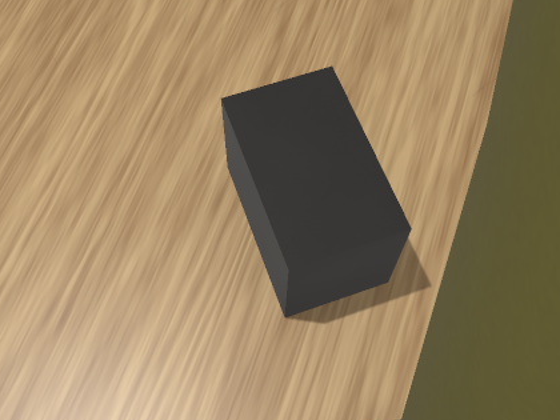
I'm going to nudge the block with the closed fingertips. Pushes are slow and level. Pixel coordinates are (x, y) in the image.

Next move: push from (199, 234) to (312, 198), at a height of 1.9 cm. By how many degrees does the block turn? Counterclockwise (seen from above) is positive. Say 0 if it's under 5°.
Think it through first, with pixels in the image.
In the image, it goes mostly right.
The center of mass is at (308, 194). Projected to the push's height, it's at (307, 200).
The push's line passes through the center of mass.
Pushing right, through the center of mass, slides it with almost no turn.
Answer: 0
